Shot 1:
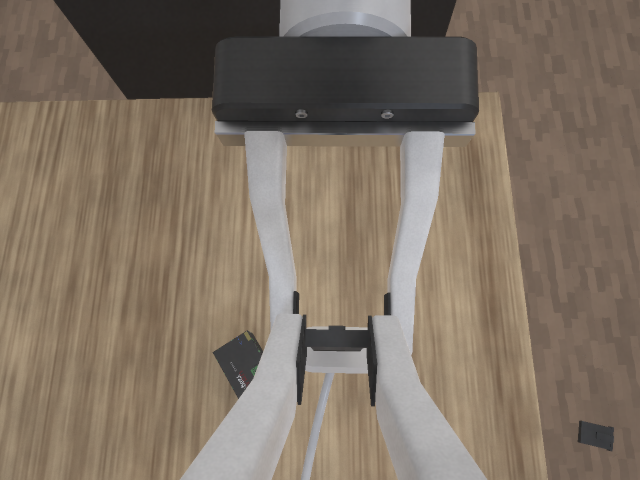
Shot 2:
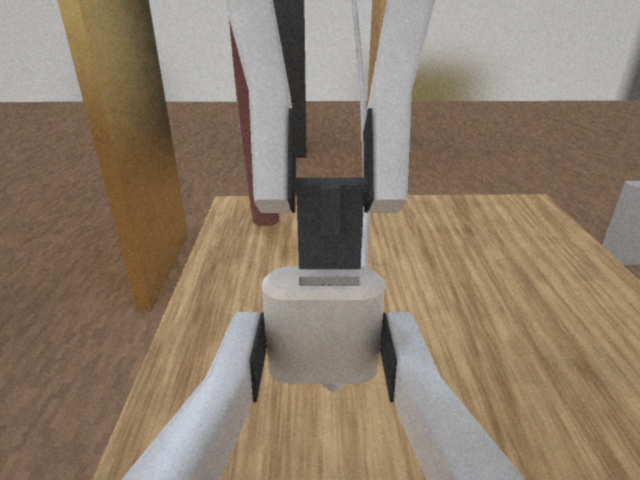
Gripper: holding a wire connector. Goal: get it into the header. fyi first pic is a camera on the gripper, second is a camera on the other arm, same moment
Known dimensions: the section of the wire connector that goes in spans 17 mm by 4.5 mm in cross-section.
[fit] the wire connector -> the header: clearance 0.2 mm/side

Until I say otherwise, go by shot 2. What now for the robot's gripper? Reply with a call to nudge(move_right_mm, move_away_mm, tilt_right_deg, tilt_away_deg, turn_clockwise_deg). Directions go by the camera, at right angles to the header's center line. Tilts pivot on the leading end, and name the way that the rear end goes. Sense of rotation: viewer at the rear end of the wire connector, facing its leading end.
nudge(0.0, 0.0, 0, 0, 0)
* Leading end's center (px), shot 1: (336, 343)
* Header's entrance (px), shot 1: (336, 344)
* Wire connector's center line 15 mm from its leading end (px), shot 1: (336, 340)
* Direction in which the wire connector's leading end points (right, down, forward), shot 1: [0.03, 0.26, 0.97]
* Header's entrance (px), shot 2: (329, 280)
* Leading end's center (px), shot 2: (329, 265)
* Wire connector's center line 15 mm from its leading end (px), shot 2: (330, 216)
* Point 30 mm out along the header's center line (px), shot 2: (330, 181)
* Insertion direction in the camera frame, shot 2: [0.00, 0.87, 0.49]
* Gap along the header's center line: 5.1 mm
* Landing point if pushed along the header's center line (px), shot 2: (329, 280)
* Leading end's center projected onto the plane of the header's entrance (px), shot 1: (336, 344)
